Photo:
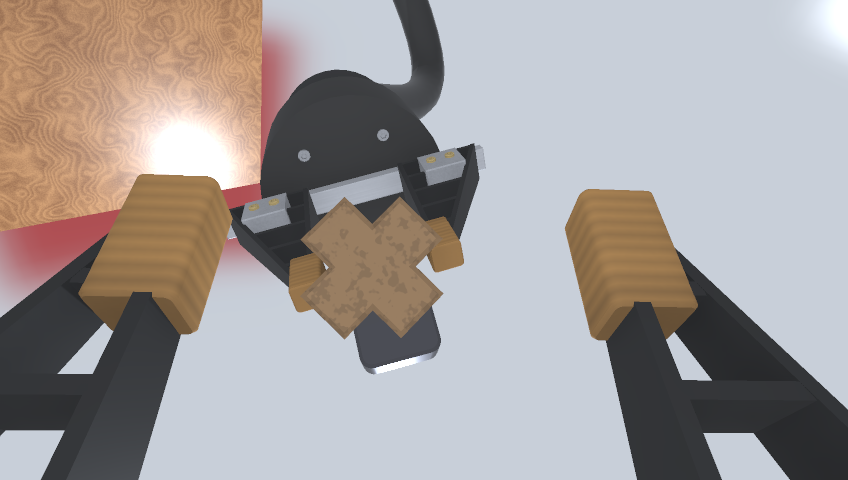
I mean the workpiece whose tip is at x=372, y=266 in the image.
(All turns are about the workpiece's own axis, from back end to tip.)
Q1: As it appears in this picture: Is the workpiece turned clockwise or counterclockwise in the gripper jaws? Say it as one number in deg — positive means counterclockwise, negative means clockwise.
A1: 30
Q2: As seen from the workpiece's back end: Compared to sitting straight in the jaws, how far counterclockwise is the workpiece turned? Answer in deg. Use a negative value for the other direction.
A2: -30
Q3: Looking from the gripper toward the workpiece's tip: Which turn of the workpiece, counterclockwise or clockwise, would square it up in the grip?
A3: counterclockwise
